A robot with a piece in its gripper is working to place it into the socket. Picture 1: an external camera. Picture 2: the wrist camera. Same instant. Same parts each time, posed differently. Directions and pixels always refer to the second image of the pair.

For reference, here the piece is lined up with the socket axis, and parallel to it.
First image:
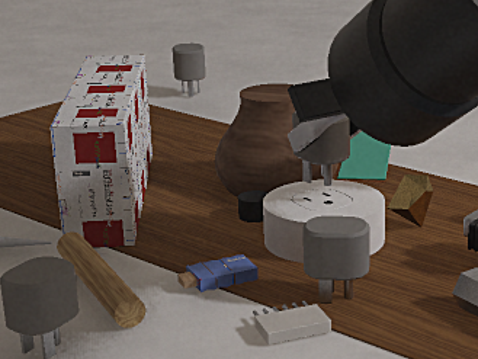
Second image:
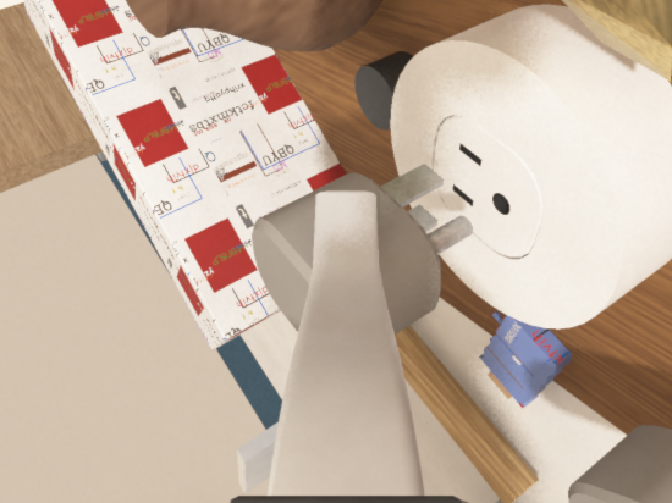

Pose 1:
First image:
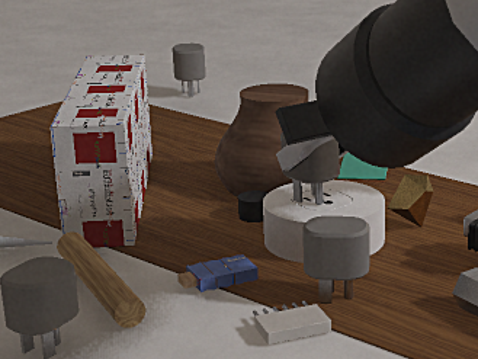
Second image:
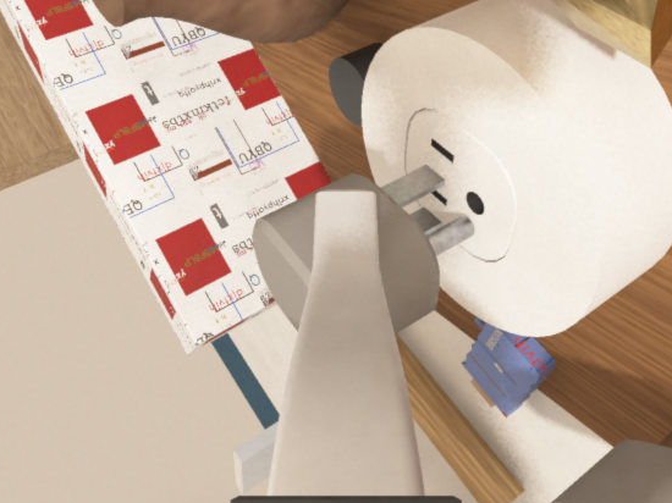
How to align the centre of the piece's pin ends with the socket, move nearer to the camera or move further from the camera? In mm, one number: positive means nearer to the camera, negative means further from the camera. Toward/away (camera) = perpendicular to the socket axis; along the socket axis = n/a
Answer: 5.3
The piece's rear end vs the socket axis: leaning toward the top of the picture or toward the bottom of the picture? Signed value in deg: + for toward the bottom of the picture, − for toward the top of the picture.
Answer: -1
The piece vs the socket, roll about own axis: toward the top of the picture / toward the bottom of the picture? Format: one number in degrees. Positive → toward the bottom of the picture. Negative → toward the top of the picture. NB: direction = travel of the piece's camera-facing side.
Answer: -3
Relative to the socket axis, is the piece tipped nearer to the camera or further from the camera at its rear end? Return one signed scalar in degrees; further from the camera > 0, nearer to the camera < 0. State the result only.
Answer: 2
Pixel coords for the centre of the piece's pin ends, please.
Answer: x=450, y=209
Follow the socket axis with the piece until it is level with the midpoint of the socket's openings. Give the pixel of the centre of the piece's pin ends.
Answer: x=452, y=208
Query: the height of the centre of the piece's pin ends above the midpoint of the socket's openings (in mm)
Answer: 0.5
